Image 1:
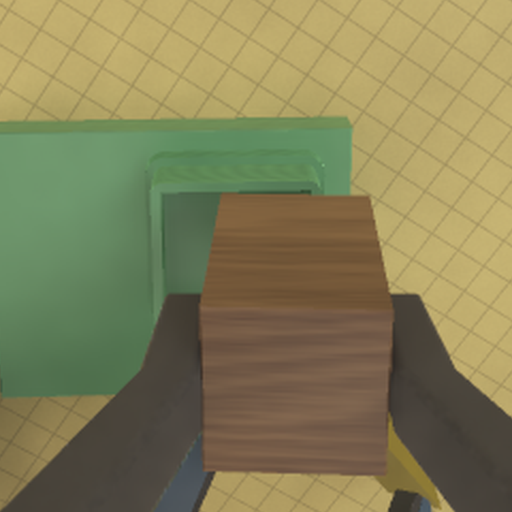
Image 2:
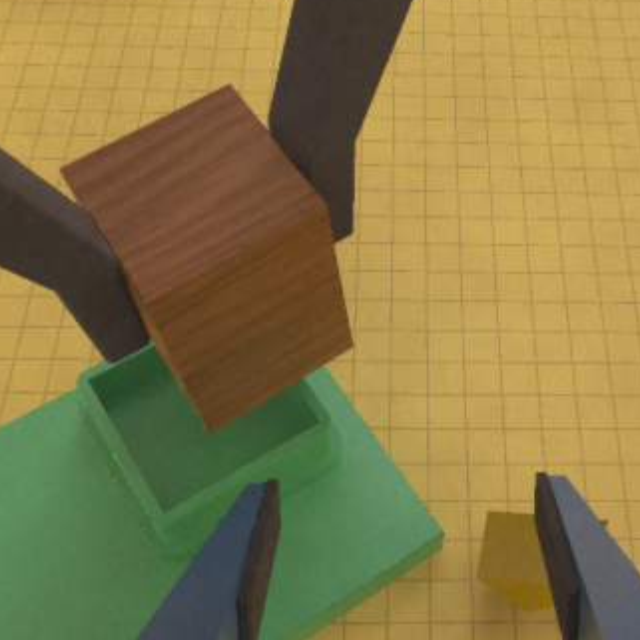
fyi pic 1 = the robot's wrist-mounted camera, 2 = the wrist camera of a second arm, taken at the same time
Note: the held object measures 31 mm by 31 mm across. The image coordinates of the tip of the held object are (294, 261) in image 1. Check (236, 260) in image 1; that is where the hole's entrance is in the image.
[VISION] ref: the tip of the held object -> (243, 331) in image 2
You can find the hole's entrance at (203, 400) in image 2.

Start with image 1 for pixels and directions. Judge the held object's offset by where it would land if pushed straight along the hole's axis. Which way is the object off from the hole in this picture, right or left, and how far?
Right, 12.6 mm
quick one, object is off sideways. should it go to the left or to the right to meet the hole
to the left
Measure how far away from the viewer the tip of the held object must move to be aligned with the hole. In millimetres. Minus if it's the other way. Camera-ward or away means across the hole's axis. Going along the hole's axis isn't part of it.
+2.8
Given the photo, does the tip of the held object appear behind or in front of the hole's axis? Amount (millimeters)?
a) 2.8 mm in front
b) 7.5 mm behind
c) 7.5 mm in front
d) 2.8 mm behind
a
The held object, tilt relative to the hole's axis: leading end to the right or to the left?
Right
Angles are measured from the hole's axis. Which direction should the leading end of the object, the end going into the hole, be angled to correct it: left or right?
left
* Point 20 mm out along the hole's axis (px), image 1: (238, 305)
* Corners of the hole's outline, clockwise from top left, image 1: (160, 192), (311, 190), (309, 324), (164, 328)
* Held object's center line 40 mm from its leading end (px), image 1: (294, 368)
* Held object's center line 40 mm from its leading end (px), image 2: (200, 212)
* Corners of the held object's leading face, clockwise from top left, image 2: (139, 316), (272, 241), (350, 347), (211, 432)
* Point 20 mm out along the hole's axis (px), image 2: (188, 347)
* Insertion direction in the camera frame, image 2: [-0.06, 0.59, 0.81]
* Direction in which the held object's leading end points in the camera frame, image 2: [0.01, 0.55, 0.84]
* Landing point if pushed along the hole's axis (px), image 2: (248, 355)
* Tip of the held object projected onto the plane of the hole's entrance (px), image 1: (291, 242)
